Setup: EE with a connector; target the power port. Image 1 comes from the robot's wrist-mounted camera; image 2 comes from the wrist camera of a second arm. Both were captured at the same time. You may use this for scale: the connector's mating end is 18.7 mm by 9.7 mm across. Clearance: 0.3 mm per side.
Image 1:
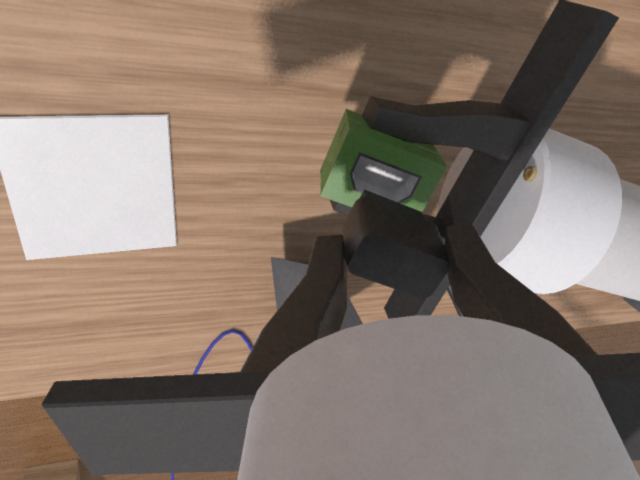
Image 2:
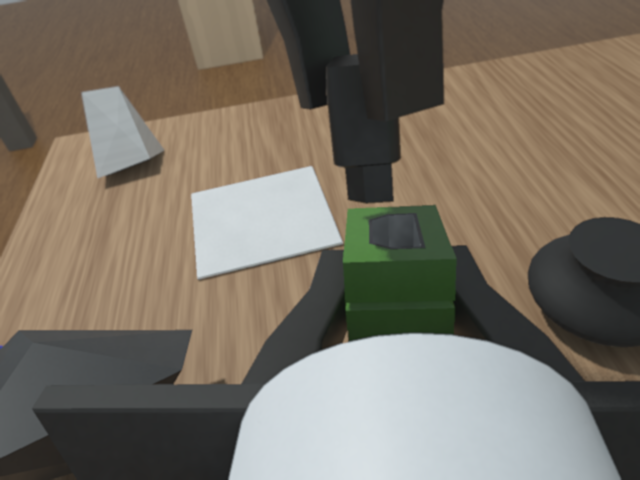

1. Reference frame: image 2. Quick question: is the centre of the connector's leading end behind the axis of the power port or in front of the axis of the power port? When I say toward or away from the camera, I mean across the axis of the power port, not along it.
in front

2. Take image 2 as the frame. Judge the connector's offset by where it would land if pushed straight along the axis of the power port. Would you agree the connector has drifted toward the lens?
Yes

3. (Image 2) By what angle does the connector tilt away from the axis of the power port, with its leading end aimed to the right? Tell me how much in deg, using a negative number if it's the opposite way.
2

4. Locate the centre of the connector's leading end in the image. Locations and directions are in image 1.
(385,213)

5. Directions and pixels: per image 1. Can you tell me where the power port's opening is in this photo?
(382,181)

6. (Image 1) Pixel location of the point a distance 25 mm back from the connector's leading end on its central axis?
(397,261)

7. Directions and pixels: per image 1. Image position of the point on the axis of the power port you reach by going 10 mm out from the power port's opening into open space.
(386,195)

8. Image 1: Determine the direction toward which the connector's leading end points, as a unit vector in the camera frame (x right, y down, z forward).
[0.00, -0.53, 0.85]

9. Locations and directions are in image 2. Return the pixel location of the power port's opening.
(394,230)

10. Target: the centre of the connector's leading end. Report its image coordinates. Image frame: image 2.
(371,188)

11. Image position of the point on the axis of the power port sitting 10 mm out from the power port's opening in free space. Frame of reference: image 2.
(393,189)

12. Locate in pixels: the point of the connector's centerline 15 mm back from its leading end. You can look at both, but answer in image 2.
(366,121)

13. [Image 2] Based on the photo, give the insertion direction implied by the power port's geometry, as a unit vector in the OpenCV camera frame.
[0.08, 0.91, 0.40]

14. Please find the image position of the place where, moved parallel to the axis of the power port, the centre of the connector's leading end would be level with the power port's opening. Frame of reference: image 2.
(372,234)

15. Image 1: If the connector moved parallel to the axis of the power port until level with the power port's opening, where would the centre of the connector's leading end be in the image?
(381,197)

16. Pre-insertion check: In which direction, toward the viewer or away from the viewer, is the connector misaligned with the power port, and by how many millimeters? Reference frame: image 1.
Away from the viewer, 5.3 mm

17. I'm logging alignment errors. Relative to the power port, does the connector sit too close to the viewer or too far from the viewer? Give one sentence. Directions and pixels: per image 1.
It sits too far from the viewer.
